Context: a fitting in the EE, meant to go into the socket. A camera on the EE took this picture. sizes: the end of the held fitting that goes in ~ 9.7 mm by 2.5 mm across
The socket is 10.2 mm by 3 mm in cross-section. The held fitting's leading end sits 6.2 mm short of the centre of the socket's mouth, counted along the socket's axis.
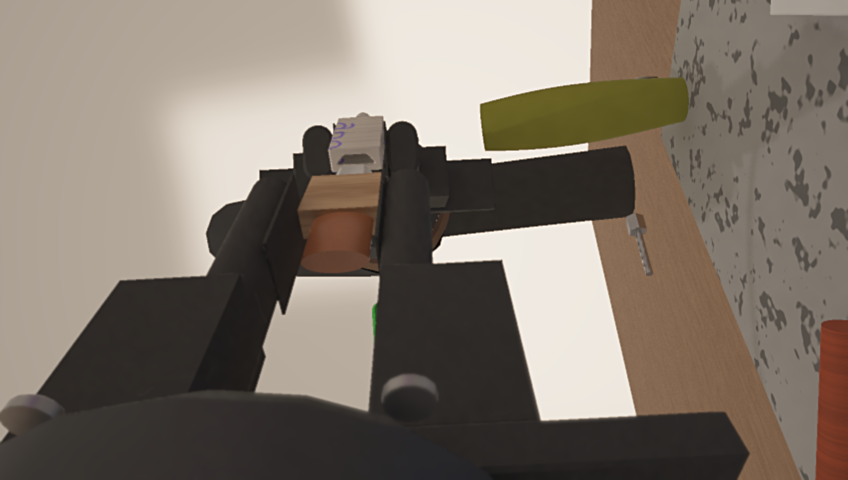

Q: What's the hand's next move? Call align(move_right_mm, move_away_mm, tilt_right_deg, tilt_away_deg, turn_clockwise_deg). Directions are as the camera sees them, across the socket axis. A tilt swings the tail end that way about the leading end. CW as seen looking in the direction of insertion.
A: align(0.0, 0.2, 0, 0, 0)
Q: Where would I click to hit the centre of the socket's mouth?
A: (355, 159)
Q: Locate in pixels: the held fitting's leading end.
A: (353, 169)
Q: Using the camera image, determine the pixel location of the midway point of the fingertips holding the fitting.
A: (343, 204)
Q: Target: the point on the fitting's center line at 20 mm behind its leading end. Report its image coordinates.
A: (346, 206)
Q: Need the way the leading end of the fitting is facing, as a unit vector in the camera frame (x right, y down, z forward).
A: [-0.02, -0.56, 0.83]
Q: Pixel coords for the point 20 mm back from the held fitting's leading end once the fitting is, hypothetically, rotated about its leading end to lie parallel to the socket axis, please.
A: (346, 206)
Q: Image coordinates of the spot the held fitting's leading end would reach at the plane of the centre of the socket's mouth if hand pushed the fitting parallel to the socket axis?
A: (355, 159)
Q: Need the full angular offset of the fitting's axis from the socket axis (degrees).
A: 0
